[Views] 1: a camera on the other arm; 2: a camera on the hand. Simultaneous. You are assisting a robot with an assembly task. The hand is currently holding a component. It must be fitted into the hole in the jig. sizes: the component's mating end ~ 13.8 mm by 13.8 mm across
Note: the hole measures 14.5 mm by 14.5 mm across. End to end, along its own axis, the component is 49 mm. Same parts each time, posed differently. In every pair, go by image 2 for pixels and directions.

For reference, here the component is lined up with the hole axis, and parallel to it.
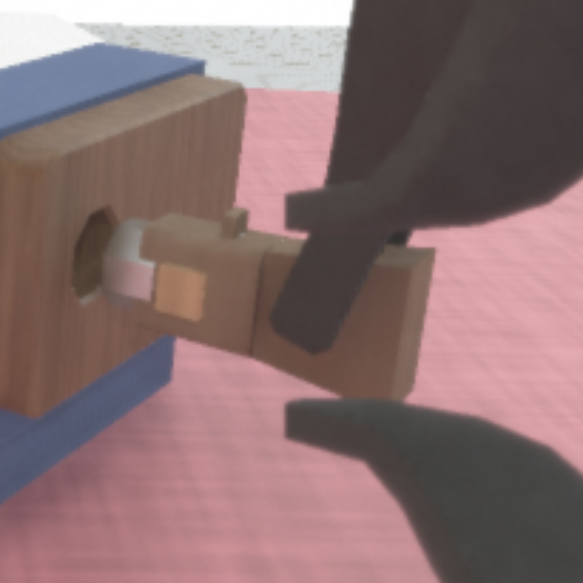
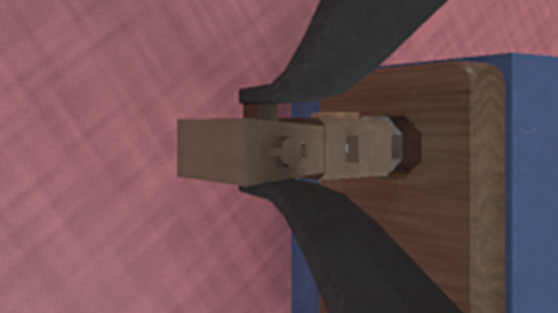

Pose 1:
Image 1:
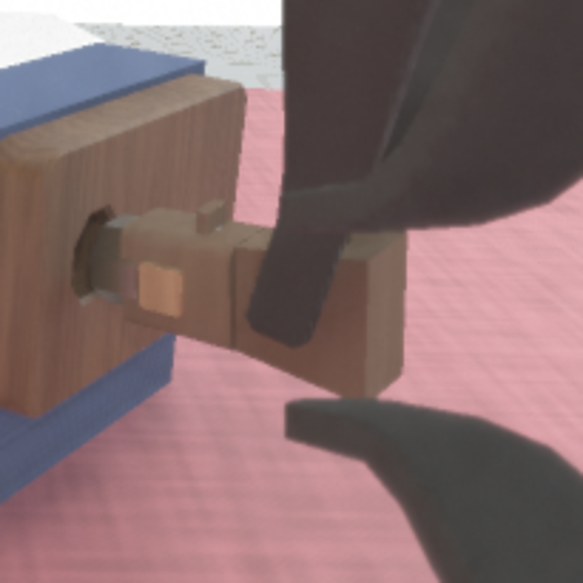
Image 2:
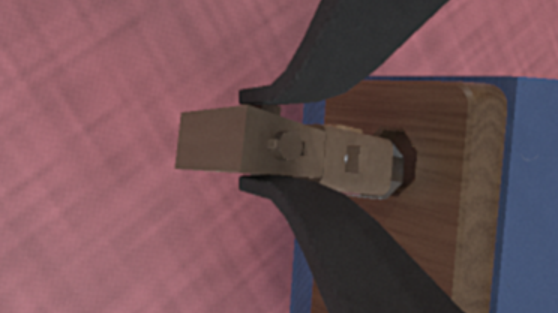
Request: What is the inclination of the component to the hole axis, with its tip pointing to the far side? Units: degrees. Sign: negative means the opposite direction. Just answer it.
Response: 5
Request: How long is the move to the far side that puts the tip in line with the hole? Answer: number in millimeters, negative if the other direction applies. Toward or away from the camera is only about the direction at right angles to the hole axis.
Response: -0.8
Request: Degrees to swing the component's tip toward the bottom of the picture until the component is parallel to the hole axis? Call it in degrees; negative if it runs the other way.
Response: -7
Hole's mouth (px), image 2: (388, 161)
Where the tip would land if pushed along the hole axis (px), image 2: (386, 169)

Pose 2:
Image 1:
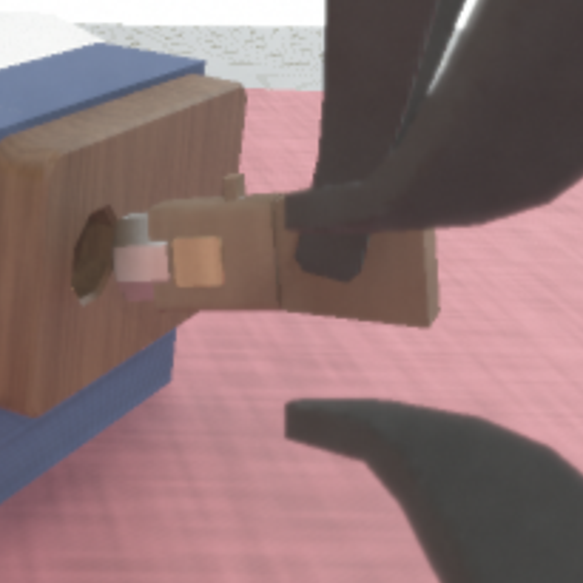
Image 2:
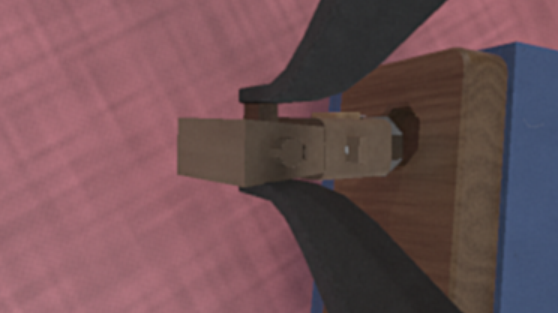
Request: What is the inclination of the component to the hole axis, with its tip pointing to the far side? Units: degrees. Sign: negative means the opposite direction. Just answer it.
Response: 14
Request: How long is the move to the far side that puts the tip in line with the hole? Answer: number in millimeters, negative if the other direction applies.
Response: 0.3
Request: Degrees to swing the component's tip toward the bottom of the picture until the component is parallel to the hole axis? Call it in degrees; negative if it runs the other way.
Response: 7
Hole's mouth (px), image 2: (395, 136)
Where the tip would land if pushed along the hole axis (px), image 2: (394, 147)

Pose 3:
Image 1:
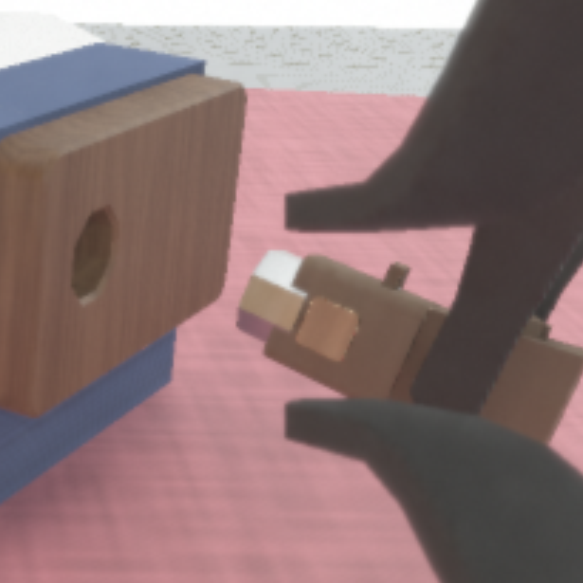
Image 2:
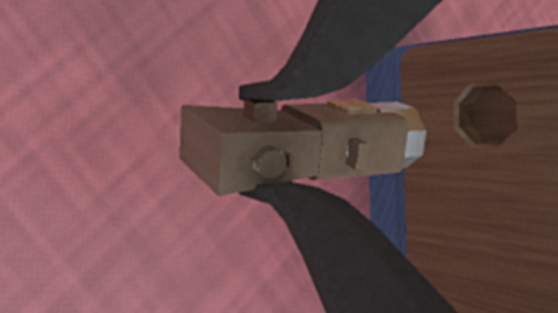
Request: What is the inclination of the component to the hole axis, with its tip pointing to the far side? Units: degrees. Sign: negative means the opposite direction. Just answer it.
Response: -12
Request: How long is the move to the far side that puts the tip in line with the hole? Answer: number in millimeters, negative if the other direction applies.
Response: -0.3
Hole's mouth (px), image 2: (483, 115)
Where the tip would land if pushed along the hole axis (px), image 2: (483, 128)

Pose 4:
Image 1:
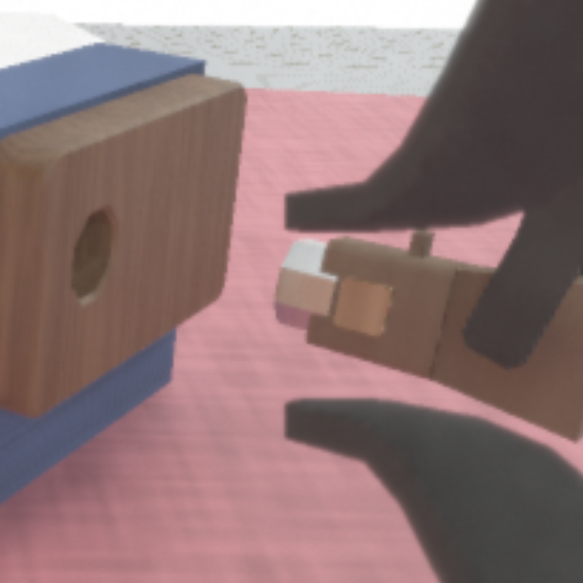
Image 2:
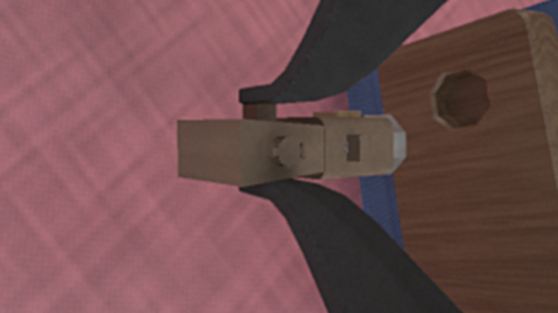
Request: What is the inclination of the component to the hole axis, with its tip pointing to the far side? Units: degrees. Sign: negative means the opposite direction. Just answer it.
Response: -1
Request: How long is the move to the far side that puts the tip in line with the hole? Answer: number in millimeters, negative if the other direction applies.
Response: 1.7
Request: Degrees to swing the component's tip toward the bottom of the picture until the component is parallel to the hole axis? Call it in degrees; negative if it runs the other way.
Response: 0
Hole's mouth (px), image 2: (458, 99)
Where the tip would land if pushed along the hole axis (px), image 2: (464, 141)

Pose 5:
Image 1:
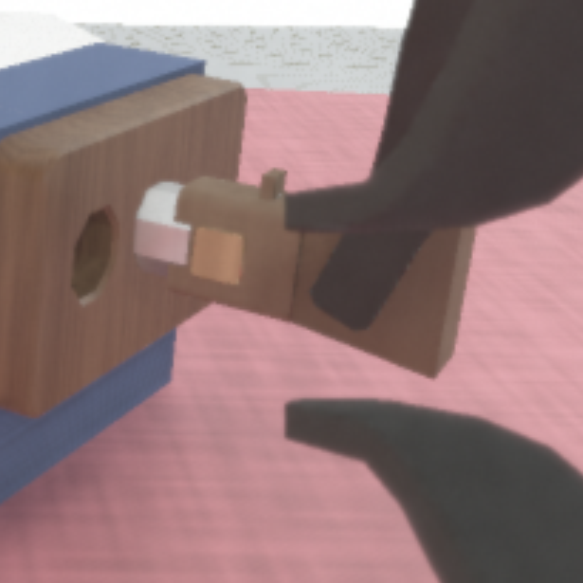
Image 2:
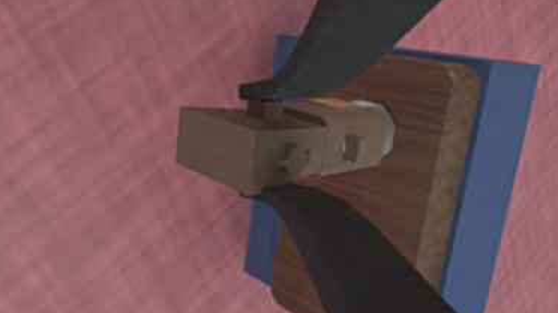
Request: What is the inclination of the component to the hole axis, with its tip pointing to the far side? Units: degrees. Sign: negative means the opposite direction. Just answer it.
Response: -1
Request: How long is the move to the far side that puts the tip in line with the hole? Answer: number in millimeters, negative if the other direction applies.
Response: 7.7
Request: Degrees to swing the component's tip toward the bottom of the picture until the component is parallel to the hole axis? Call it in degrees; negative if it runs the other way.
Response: 2
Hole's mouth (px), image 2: (367, 128)
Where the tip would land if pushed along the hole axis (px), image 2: (394, 129)
